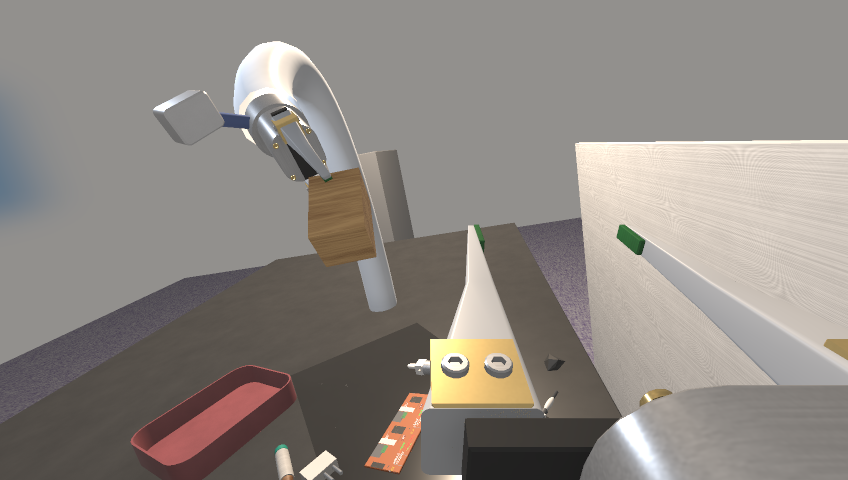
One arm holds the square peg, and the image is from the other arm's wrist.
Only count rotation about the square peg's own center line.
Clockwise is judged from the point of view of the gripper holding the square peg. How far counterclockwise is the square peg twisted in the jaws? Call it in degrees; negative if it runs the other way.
5
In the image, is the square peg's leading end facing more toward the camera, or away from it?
toward
